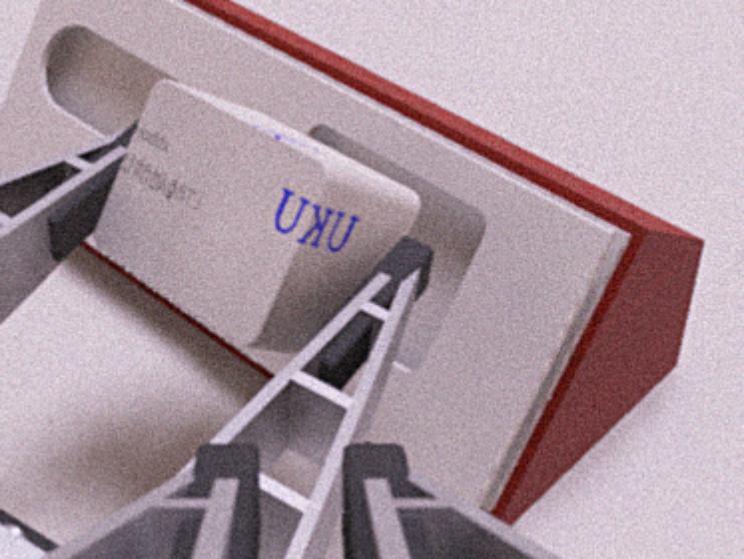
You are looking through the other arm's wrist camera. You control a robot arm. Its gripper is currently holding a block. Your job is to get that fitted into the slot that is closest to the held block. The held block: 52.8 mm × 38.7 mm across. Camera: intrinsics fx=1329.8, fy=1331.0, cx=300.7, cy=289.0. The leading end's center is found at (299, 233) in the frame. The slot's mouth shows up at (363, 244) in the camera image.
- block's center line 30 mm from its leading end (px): (207, 208)
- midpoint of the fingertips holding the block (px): (282, 197)
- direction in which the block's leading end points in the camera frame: [0.61, 0.13, 0.78]
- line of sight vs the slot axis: 33°
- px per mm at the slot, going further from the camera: 3.6
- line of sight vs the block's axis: 39°
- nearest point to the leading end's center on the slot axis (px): (298, 237)
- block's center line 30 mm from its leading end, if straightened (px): (211, 222)
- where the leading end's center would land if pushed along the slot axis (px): (364, 240)
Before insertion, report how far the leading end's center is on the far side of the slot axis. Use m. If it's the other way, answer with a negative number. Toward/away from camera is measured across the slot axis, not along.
-0.0002
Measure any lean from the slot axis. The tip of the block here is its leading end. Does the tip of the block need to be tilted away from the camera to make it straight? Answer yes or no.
yes
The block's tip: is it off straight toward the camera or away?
Toward, by 3°.
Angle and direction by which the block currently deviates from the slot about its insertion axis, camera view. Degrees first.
2° counterclockwise
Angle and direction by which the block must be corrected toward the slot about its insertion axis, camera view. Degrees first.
2° clockwise
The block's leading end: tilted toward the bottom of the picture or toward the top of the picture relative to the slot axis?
down
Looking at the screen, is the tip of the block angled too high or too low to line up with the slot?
Too low
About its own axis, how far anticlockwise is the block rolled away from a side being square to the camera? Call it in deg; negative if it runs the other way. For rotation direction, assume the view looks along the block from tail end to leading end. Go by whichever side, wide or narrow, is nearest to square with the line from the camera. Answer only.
-12
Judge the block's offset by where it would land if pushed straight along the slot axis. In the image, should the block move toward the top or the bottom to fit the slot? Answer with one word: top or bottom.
bottom
